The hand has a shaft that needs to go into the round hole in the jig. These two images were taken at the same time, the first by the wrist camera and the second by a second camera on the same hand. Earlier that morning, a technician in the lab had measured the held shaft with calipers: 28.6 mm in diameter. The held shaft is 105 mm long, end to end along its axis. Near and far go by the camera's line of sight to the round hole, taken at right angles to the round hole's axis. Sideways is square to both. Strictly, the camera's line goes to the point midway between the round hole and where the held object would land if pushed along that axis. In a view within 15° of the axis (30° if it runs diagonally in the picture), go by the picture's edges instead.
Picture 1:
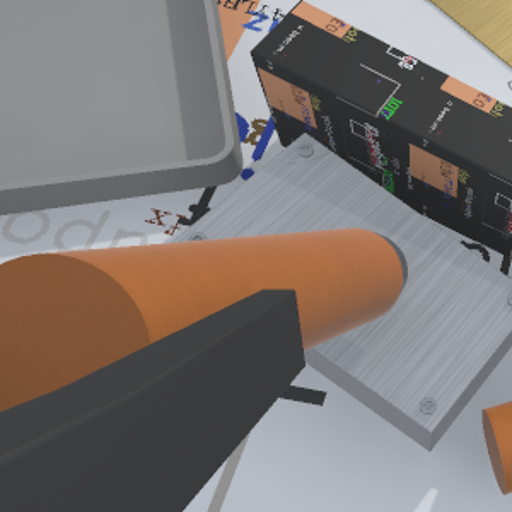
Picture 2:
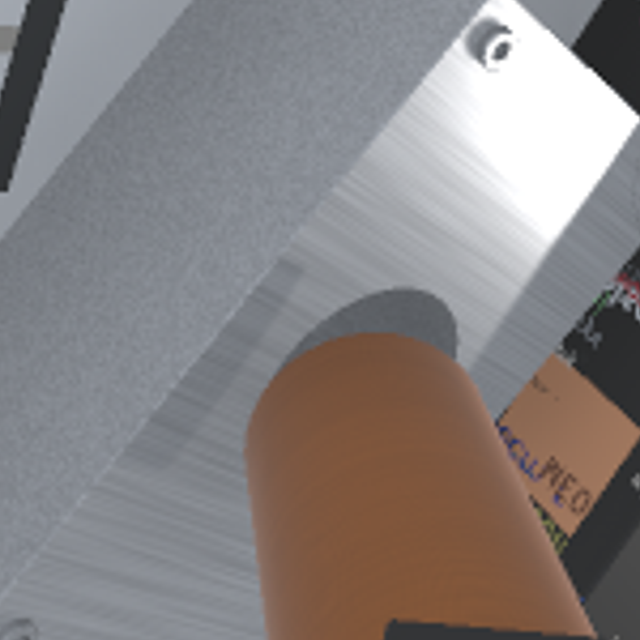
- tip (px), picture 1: [355, 275]
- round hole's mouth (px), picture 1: [359, 272]
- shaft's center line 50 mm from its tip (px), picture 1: [263, 299]
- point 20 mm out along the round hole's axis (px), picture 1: [353, 245]
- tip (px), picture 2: [368, 448]
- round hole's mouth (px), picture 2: [360, 388]
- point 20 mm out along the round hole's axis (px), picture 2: [457, 492]
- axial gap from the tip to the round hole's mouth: 9.7 mm
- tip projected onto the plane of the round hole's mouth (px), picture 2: [323, 398]
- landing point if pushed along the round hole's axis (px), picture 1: [357, 287]
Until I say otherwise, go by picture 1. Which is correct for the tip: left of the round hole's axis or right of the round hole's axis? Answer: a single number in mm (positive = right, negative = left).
-1.4
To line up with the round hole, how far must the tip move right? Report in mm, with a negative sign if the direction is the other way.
+1.4
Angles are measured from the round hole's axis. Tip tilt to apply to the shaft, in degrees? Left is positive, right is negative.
+23.0°
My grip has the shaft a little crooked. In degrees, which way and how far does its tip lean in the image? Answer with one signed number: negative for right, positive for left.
-23.0°
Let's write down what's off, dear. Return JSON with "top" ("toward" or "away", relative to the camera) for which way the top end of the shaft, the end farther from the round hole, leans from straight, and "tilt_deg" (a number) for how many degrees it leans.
{"top": "toward", "tilt_deg": 24.5}
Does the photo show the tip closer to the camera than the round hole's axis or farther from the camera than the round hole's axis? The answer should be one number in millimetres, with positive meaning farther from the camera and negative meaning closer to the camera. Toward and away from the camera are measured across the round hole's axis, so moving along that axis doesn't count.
-5.1
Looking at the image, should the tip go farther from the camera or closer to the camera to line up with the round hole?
farther
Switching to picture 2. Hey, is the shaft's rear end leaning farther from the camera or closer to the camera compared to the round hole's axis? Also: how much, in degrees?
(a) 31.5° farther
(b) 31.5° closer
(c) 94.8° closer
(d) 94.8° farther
b
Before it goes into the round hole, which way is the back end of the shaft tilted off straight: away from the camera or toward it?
The back end is tilted 31.5° toward the camera.
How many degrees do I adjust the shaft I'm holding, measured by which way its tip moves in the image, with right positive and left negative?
-10.5°
